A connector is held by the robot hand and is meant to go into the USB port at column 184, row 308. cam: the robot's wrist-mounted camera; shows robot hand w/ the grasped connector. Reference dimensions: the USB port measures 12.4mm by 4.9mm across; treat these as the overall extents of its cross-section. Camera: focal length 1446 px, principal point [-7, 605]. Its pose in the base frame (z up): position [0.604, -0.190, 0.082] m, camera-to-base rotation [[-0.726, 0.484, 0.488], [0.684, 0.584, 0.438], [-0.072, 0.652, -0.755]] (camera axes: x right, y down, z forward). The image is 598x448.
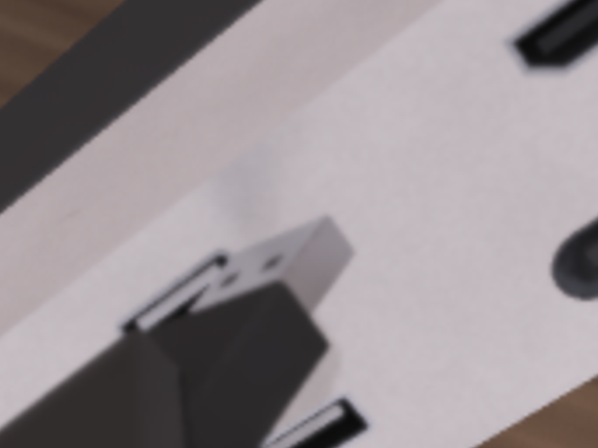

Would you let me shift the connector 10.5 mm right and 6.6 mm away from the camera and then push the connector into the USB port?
Not yet. That move goes the wrong way. Swing the connector's rear end 31.8 degrees right and 10.1 degrees toward the camera, pivoting on its tip. Shift the connector 10.5 mm left and 6.6 mm away from the camera. Then guide it straight in.
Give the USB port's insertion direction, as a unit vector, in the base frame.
[0.00, 0.00, -1.00]
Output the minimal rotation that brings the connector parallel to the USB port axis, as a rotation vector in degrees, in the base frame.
[-9, -32, 0]
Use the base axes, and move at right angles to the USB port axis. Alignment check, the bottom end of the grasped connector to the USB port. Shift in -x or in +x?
+x
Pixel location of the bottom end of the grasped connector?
[294, 252]
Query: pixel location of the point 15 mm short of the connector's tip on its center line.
[214, 359]
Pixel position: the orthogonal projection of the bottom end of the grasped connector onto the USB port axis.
[186, 332]
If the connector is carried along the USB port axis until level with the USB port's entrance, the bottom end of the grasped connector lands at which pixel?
[289, 228]
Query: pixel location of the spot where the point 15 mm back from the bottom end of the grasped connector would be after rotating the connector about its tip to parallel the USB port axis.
[309, 337]
